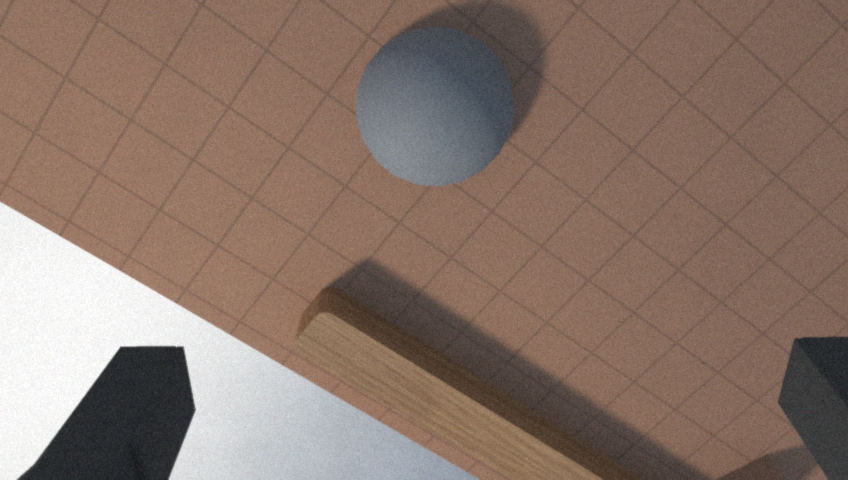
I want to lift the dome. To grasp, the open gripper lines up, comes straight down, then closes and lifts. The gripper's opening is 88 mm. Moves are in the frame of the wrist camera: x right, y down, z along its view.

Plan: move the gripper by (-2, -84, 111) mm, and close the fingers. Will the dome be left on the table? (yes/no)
yes

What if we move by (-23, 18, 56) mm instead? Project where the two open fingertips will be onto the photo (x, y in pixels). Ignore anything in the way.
(163, 412) and (560, 407)

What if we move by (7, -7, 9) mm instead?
(249, 322) and (799, 315)
